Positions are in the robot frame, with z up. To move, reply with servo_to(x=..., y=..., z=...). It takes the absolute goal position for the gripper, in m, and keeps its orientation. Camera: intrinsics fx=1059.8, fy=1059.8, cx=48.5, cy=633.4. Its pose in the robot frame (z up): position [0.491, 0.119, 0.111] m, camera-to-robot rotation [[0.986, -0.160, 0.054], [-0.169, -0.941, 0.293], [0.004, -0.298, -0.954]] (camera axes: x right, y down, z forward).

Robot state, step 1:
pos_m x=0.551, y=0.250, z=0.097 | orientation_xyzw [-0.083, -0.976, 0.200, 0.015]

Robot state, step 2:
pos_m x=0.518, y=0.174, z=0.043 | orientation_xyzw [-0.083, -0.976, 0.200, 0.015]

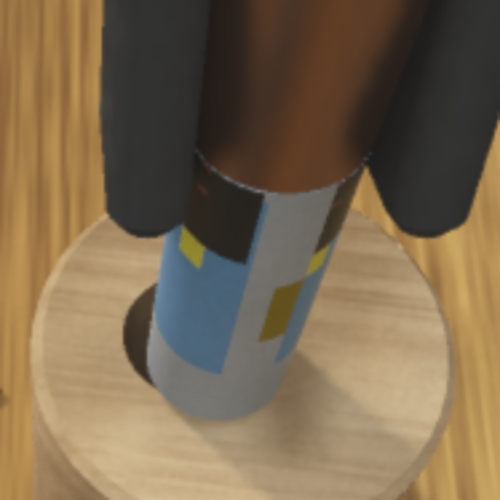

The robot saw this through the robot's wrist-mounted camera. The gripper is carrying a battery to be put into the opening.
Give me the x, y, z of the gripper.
x=0.518, y=0.174, z=0.043
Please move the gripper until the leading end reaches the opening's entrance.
servo_to(x=0.517, y=0.177, z=0.043)
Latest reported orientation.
[-0.083, -0.976, 0.200, 0.015]
